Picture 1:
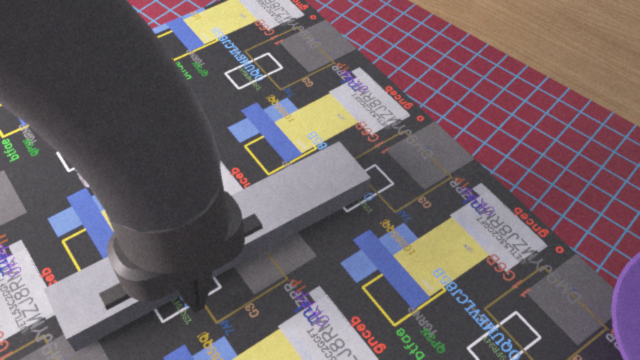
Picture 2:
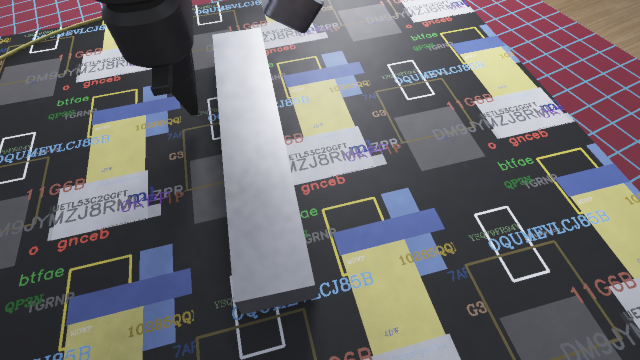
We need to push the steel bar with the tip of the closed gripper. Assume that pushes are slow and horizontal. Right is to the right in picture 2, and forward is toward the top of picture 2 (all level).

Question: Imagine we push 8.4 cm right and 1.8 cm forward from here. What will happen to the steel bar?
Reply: It slides, and turns clockwise by about 30° (seen from above).
